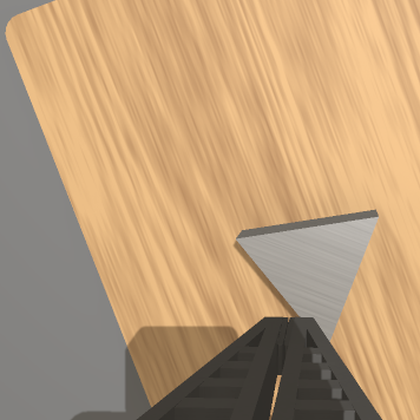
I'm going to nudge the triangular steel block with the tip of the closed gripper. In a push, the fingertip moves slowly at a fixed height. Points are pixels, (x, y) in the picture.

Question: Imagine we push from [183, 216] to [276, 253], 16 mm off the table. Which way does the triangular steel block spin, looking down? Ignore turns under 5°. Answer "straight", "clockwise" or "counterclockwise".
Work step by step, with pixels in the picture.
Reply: In the picture, it goes mostly right.
The center of mass is at [314, 263].
The push's line passes through the center of mass.
Pushing right, through the center of mass, slides it with almost no turn.
Answer: straight
